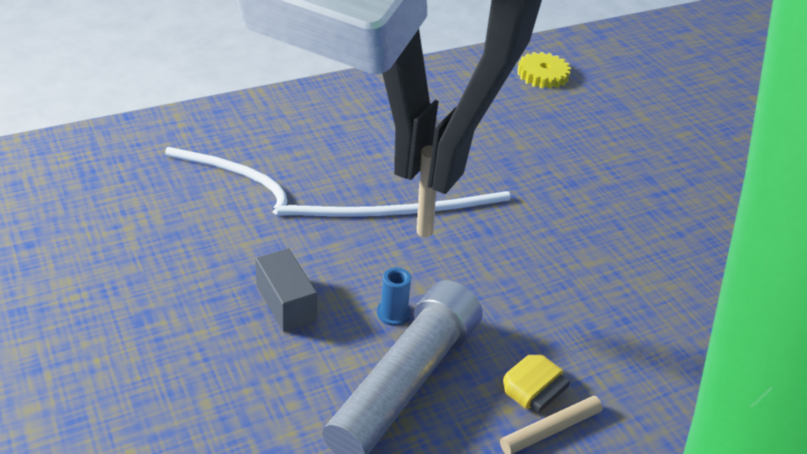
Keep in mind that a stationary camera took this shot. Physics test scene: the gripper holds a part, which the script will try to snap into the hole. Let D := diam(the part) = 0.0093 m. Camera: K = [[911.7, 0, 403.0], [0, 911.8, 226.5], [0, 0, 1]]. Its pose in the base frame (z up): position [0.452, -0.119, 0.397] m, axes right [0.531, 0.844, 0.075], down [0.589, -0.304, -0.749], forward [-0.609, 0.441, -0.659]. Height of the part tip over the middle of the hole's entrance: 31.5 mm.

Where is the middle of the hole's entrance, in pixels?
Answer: (397, 276)
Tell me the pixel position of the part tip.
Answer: (425, 231)
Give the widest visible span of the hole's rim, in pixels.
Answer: 16 px
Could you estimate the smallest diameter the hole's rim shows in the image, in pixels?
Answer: 11 px
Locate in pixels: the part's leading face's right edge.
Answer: (433, 231)
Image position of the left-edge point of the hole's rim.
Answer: (389, 275)
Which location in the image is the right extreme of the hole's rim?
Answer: (405, 277)
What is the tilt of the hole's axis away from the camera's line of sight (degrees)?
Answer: 46 degrees
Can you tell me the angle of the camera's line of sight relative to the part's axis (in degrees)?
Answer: 41 degrees
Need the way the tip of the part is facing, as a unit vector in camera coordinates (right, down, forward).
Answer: [-0.03, 0.66, 0.75]
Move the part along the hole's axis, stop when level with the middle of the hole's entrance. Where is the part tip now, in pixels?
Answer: (420, 271)
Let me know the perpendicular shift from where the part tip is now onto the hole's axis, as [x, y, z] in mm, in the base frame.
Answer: [-2.6, -14.0, 0.0]
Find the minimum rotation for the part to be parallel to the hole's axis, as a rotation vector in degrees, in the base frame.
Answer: [-6, -5, 0]
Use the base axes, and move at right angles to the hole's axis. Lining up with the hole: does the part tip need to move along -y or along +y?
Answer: -y
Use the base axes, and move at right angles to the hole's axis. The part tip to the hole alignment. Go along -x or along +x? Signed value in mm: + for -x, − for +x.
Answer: +3
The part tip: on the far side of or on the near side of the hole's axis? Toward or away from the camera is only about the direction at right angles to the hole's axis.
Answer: Far side
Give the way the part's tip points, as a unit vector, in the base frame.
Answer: [-0.08, 0.11, -0.99]
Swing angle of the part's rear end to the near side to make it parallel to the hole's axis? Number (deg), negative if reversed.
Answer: -7
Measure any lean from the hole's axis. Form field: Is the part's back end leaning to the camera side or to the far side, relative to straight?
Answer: The back end leans 7° to the camera side.
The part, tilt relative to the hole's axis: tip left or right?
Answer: Right
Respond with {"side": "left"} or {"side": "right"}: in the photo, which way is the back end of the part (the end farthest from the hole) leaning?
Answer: {"side": "left"}
